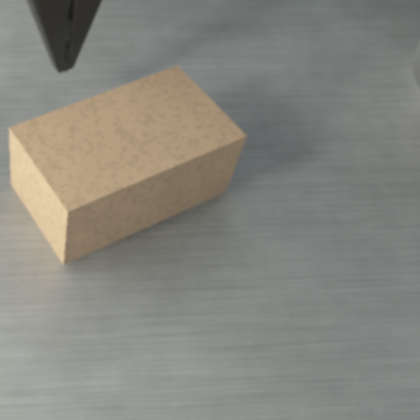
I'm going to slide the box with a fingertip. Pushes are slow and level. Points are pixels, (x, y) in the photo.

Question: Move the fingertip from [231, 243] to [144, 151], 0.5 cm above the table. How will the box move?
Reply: It slides, and turns counterclockwise by about 30° (seen from above).
